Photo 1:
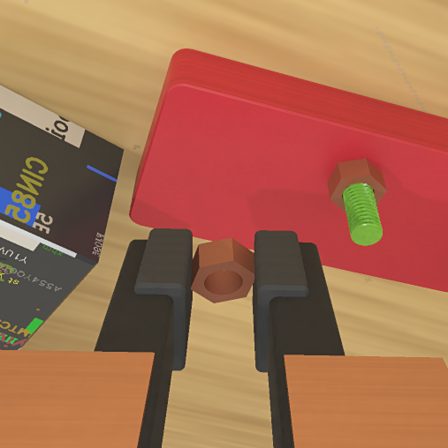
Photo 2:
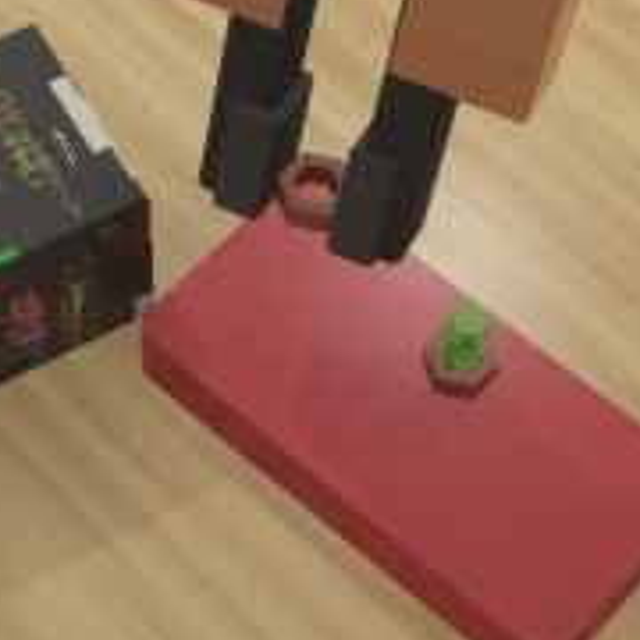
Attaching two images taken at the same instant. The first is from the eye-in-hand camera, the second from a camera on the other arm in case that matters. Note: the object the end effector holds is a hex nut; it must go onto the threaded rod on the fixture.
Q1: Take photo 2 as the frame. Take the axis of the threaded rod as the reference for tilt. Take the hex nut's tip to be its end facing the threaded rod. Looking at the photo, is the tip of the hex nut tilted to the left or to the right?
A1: To the left.

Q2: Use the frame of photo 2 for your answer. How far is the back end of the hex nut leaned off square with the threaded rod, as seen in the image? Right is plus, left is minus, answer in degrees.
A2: 4°

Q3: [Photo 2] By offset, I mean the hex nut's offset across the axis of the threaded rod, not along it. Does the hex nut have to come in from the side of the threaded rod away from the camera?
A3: Yes

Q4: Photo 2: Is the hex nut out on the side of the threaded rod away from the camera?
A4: Yes

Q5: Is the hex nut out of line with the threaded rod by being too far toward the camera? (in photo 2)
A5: No

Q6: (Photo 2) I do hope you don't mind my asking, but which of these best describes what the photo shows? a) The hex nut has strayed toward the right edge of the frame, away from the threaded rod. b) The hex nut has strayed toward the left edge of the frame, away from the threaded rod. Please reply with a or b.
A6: b

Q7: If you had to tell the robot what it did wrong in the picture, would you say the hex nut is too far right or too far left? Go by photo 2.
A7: I'd say it's too far left.

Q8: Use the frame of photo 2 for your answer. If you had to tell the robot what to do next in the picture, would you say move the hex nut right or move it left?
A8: I'd say move it right.
